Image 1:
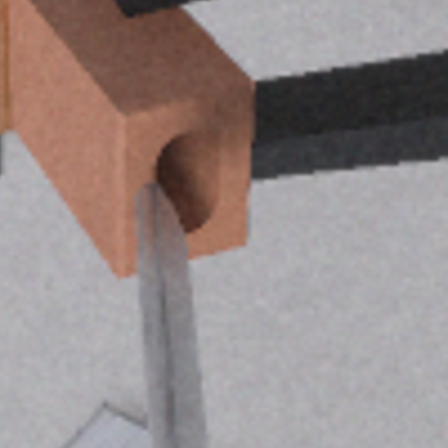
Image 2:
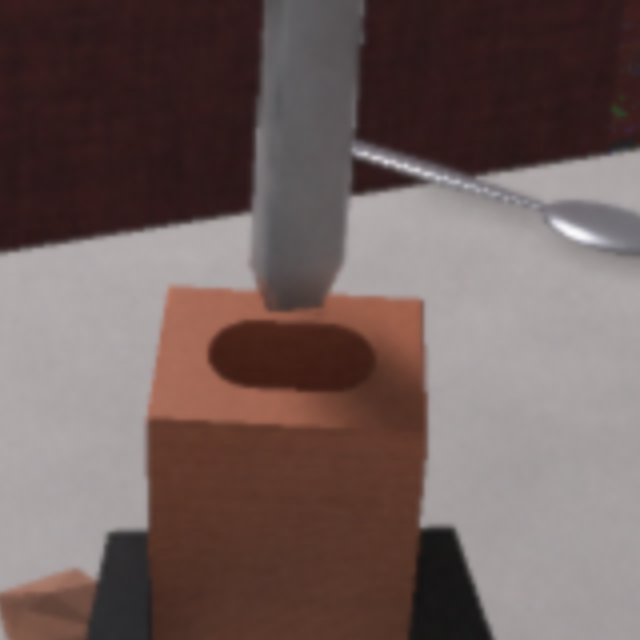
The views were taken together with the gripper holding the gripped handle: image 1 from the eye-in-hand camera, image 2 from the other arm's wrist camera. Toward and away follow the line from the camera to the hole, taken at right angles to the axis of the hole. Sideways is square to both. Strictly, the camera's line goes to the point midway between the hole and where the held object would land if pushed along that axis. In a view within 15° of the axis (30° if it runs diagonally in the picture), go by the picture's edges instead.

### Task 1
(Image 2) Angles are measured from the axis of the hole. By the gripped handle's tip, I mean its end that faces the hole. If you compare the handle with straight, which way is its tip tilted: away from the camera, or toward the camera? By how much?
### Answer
Toward the camera, 21.6 degrees
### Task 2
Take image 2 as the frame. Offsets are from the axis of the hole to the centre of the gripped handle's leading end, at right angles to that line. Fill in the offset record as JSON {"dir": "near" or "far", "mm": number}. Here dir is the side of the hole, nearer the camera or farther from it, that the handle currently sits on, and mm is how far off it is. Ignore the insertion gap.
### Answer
{"dir": "far", "mm": 4.3}
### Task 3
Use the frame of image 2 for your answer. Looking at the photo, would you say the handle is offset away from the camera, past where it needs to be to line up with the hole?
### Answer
Yes
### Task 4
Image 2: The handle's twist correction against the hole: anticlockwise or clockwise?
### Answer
The twist correction is clockwise.
